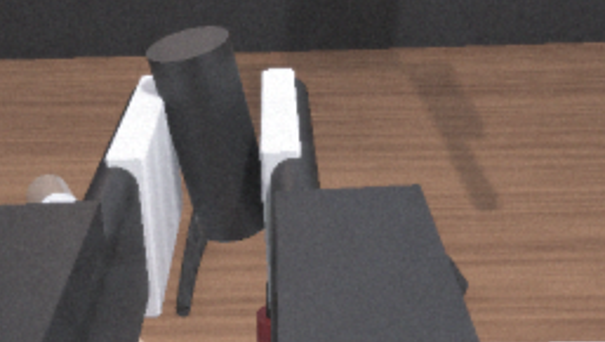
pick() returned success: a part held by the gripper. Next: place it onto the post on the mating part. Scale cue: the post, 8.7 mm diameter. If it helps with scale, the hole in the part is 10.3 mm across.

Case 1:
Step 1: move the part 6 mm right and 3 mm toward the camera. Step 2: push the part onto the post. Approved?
No. Swing the part's back end 10 deg right and 6 deg away from the camera, pivoting on its leading end. Then make that move, and push it straight on.
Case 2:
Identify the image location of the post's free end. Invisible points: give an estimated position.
(274, 260)
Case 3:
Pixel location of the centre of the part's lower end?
(237, 220)
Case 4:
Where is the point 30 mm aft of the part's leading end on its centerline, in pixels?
(195, 70)
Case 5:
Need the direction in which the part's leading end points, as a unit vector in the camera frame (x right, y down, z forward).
[0.22, 0.90, 0.39]
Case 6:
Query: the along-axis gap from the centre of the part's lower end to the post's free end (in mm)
7 mm
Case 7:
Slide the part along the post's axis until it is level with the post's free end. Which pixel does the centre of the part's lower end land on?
(239, 253)
